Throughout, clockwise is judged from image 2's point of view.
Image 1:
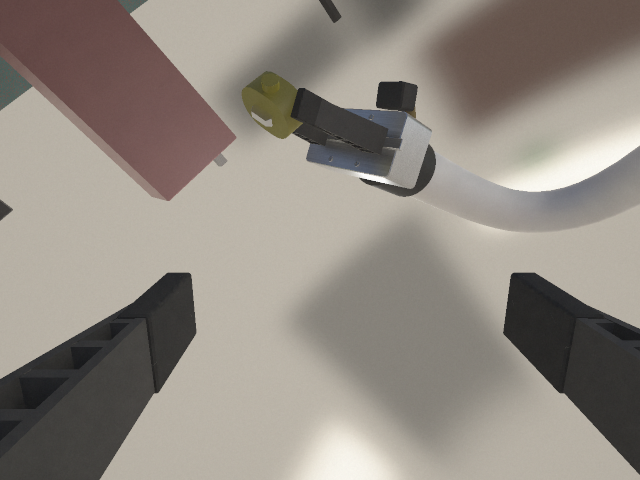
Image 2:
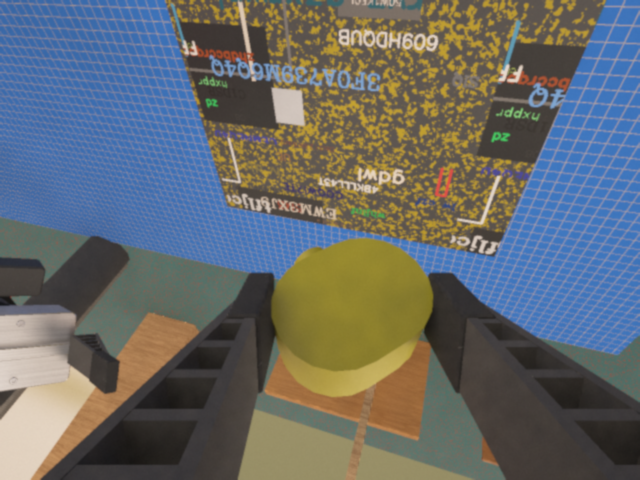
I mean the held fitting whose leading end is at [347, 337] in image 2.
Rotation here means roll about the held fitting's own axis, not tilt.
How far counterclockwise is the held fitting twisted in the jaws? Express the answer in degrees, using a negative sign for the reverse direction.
+32

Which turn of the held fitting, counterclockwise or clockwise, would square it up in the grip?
Clockwise

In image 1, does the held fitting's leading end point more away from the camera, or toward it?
Toward
